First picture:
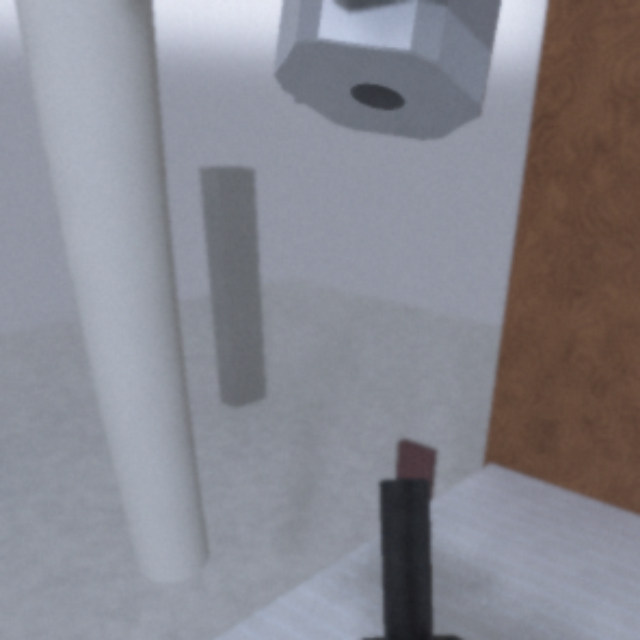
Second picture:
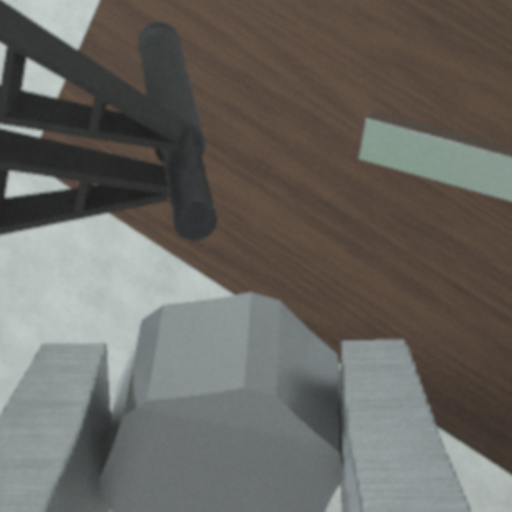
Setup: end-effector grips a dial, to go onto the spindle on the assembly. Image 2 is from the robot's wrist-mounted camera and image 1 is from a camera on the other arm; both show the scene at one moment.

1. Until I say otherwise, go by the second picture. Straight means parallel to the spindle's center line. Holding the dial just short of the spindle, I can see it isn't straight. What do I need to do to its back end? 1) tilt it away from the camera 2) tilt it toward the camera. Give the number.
2
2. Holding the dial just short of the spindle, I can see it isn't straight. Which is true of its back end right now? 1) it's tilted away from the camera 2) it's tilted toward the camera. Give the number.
1
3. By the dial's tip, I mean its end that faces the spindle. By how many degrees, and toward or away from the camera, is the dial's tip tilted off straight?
8.0 degrees, toward the camera.
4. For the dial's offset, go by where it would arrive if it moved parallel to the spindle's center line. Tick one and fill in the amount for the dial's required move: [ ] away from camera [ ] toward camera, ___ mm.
Away from camera, 2 mm
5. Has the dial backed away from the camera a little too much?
No
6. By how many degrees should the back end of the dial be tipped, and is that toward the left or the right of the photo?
11.3°, toward the right.
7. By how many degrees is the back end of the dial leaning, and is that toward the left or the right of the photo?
11.3°, toward the left.
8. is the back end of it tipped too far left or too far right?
left
